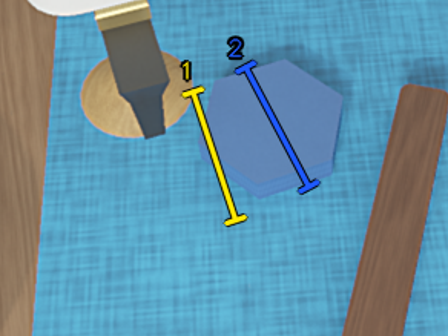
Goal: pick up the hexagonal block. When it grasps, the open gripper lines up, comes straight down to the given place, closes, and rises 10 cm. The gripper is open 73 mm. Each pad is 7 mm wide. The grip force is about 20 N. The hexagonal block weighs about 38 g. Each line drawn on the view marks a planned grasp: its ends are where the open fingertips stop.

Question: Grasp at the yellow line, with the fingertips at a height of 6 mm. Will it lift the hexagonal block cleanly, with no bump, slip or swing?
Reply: No
